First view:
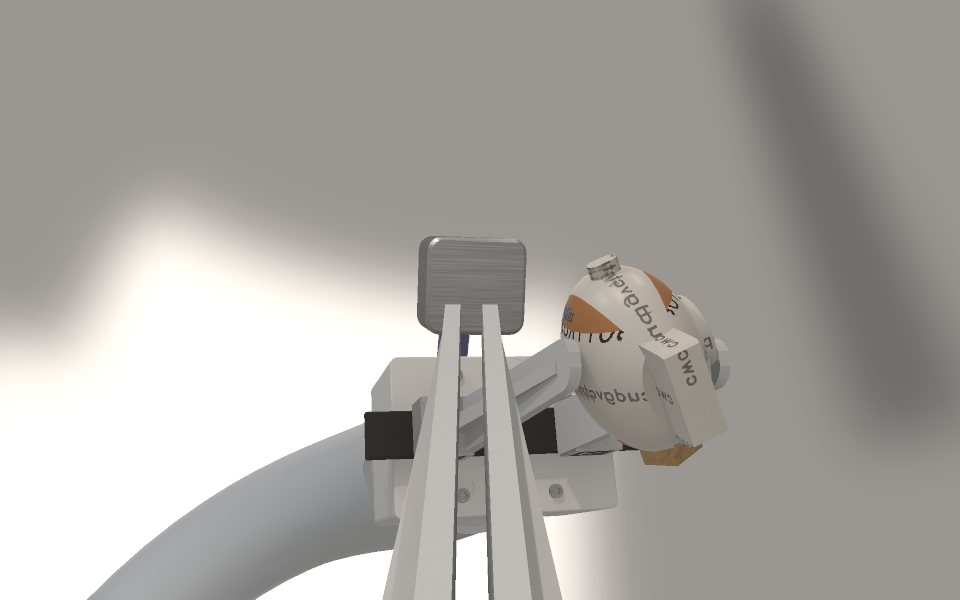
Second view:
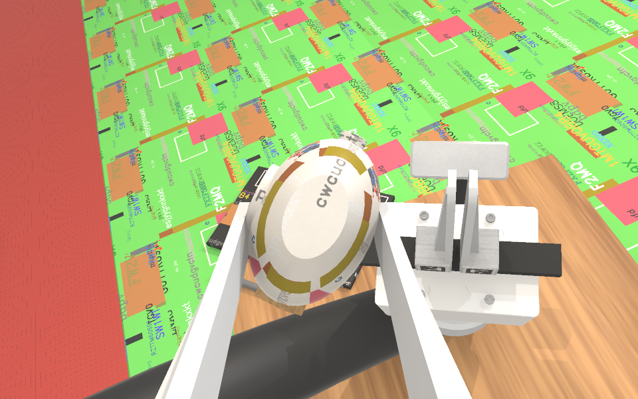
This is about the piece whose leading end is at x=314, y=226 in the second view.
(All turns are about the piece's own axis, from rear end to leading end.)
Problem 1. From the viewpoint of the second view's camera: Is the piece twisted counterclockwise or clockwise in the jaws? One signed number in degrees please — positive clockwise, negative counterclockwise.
25

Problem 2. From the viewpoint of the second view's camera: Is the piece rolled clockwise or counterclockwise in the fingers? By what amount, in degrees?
clockwise, 25°
